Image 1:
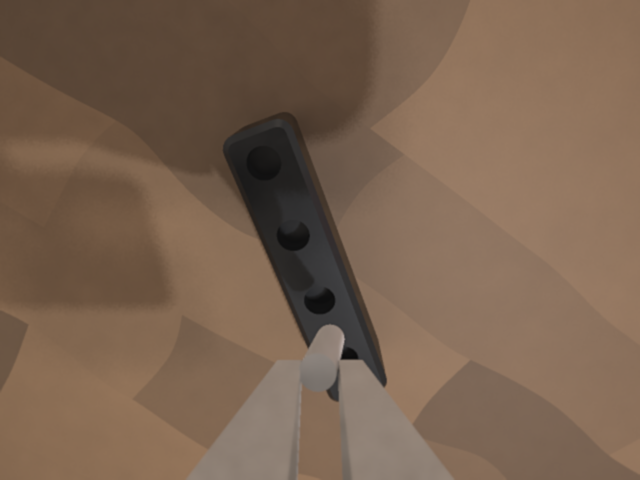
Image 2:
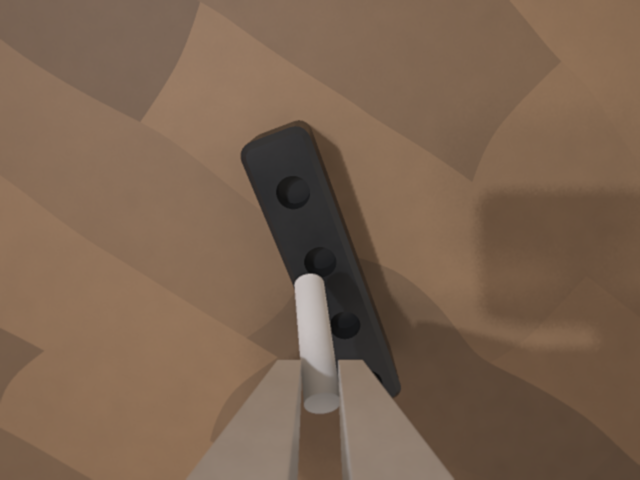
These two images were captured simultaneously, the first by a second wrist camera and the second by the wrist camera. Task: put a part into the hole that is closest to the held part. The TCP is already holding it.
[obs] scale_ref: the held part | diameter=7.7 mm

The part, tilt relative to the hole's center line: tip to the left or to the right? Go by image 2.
left

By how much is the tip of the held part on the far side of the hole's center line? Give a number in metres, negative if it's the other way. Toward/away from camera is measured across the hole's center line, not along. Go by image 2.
-0.0013

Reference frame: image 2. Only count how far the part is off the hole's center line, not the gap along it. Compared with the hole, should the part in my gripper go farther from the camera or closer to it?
It should go farther from the camera.

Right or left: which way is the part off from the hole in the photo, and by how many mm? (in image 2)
Left, 3.0 mm

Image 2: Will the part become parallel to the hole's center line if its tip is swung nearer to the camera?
no

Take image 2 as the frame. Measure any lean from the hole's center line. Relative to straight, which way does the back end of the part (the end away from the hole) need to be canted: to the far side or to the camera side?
Camera side
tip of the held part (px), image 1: (330, 338)
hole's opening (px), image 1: (319, 300)
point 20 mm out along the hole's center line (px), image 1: (319, 334)
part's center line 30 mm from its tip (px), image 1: (319, 366)
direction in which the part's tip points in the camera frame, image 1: [0.10, 0.02, 1.00]
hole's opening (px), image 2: (320, 262)
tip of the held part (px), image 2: (309, 284)
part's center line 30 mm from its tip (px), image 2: (320, 382)
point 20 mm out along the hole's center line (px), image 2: (320, 289)
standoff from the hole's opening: 0.0200 m
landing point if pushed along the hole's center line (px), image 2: (310, 258)
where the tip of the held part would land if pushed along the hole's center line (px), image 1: (328, 304)

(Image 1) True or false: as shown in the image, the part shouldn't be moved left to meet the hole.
False
